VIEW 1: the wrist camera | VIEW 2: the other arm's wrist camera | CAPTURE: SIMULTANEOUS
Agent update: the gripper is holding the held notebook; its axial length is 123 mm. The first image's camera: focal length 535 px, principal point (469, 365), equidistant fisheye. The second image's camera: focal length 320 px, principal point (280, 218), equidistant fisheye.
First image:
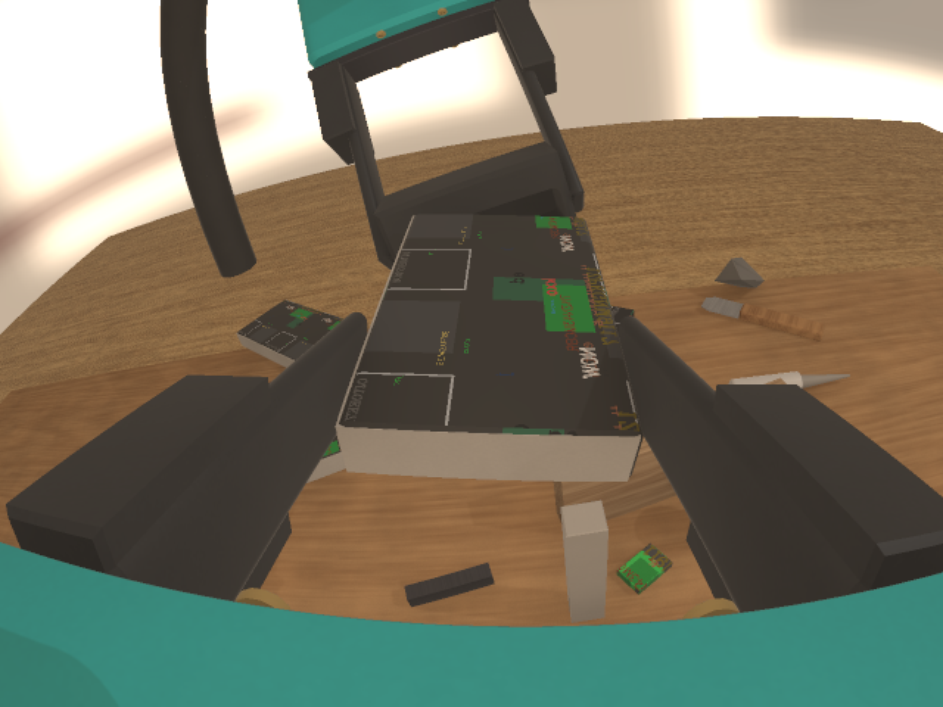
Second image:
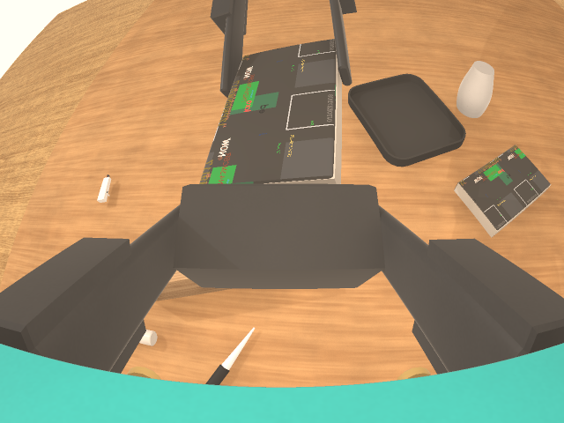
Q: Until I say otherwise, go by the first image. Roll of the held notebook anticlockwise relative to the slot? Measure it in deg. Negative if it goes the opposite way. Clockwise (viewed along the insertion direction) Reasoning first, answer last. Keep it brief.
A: Across its tip, its midline runs from (415, 233) to (583, 237)
Matched to the slot, that would run from (421, 256) to (581, 212)
So it's rolled about 19° clockwise
Answer: -19

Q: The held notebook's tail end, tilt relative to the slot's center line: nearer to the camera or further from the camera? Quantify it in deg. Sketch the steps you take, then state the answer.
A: Tip at (499, 234)
50 mm back along its center line: (496, 295)
If it were straight, that would be at (509, 276)
The difference has a component of 17.1 px further from the camera
At about 2.7 px/mm, that's 17.1 / 2.7 = 6.3 mm
Its tail end leans asin(6.3 / 50) = 7° that way, so its tip points nearer to the camera
Answer: further, 7°

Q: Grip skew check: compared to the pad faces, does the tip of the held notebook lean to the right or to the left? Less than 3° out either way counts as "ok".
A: ok

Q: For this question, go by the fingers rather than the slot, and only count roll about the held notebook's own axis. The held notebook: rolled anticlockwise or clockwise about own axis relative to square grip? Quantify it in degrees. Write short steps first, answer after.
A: Across its tip, its midline runs from (415, 233) to (583, 237)
Square in the fingers, that would run from (415, 233) to (583, 237)
So it's rolled about 0°
Answer: 0°

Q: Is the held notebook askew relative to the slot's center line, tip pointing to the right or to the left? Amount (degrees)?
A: right, 6°

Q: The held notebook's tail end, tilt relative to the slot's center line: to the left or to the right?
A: left
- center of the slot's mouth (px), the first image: (484, 232)
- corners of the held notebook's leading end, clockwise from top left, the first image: (414, 215), (585, 219), (581, 254), (416, 250)
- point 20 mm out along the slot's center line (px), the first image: (486, 247)
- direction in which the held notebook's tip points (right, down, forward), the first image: [0.07, -0.63, 0.77]
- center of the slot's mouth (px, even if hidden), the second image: (277, 204)
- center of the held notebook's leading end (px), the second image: (265, 193)
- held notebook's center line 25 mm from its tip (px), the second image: (272, 154)
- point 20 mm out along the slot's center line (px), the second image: (277, 168)
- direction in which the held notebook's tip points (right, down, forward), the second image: [-0.13, 0.88, -0.46]
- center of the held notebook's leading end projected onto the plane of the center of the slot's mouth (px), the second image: (265, 204)
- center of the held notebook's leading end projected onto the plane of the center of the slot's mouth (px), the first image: (498, 230)

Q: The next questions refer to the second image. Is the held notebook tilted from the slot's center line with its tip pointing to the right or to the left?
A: left
